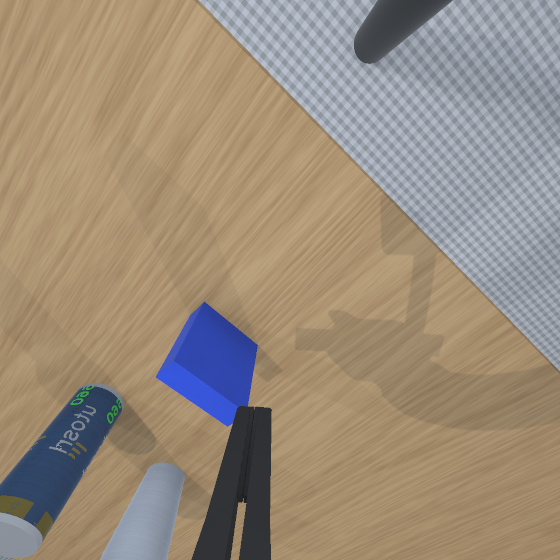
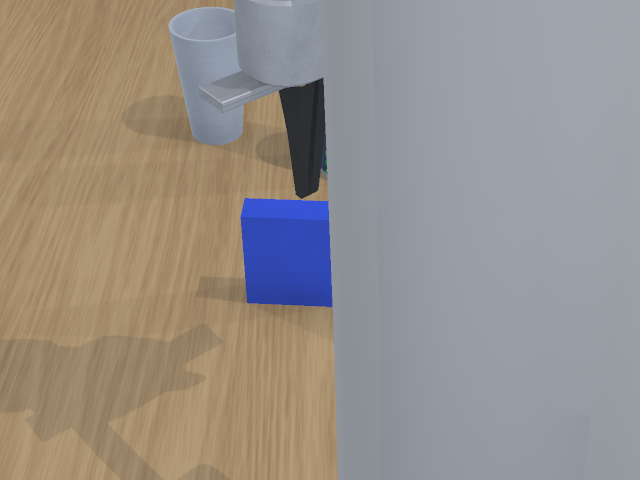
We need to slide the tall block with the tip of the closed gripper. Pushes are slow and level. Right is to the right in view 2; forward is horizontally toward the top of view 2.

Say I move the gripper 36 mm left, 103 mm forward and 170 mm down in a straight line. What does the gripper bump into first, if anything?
The tall block
